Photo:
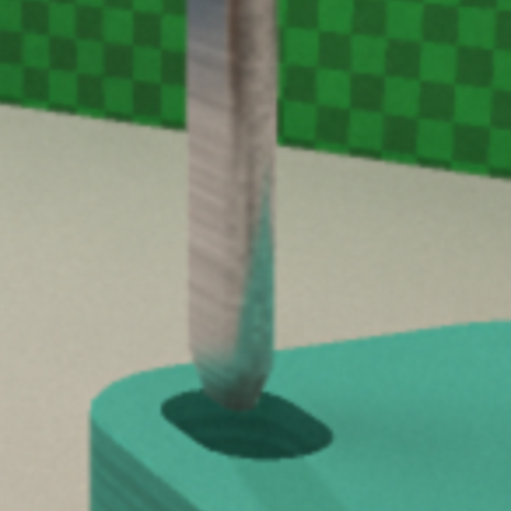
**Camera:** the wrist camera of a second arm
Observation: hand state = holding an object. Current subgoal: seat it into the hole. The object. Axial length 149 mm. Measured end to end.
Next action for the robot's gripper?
Shift the object 3 mm toward the viewer. Then guide it straight in.
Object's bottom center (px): (229, 398)
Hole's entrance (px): (245, 421)
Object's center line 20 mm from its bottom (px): (230, 176)
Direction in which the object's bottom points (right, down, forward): [0.04, 0.96, 0.28]
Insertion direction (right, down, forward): [0.03, 0.96, 0.28]
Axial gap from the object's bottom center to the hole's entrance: 1 mm
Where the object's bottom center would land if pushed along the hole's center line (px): (229, 409)
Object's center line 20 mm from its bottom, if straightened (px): (233, 176)
